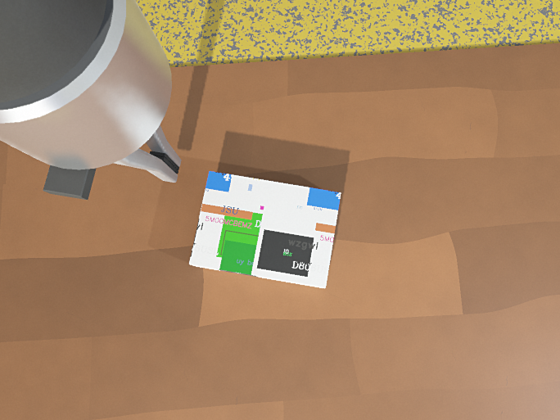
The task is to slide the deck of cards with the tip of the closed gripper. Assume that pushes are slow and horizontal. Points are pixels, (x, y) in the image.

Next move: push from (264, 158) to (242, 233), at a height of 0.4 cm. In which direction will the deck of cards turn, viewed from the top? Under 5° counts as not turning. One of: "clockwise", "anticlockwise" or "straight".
anticlockwise
